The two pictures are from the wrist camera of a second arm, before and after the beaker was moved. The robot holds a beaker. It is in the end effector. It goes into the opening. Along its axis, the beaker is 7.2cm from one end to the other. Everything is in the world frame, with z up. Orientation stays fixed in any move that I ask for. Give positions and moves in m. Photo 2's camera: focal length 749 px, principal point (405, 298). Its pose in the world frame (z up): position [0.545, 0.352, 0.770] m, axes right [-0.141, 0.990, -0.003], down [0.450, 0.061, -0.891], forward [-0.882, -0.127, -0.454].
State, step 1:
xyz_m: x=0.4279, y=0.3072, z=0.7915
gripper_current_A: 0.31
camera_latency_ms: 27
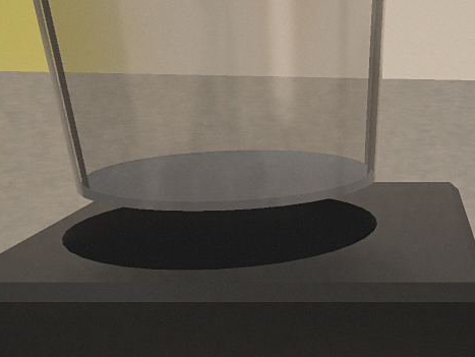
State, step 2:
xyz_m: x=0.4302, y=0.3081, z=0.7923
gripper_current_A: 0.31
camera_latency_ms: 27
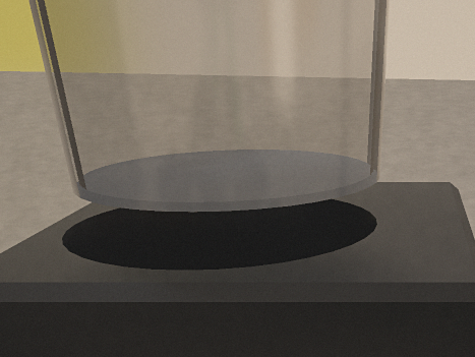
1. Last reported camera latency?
27 ms

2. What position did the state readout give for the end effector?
x=0.4302, y=0.3081, z=0.7923
